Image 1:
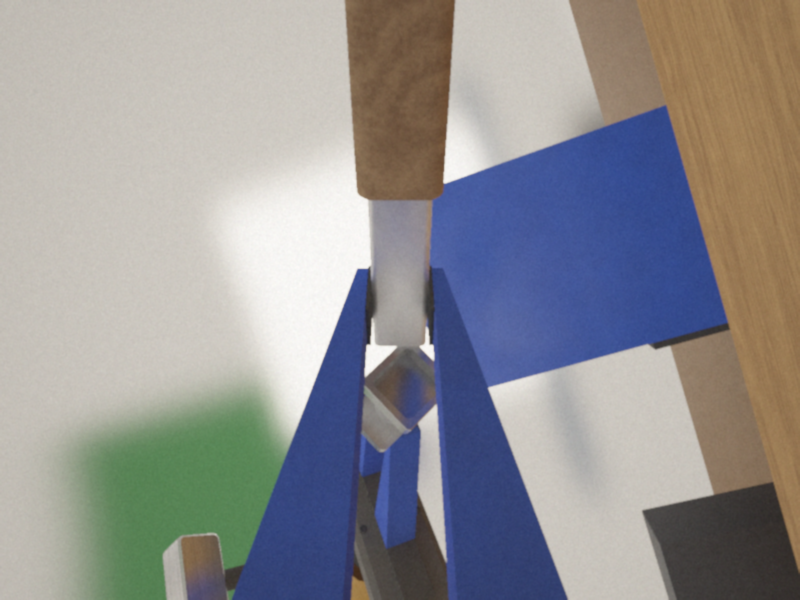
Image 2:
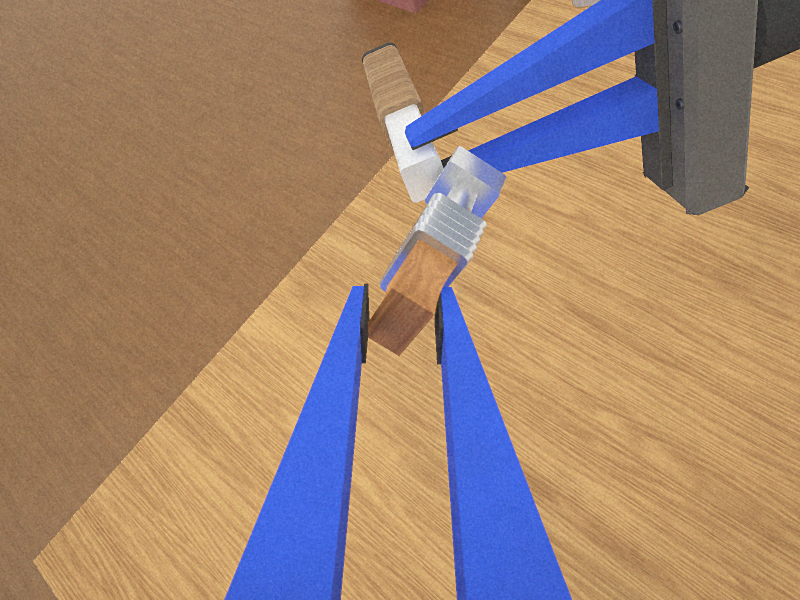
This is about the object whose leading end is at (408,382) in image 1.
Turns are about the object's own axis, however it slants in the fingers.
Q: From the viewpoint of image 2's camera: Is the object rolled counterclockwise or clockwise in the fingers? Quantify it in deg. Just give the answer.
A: 24.6° clockwise
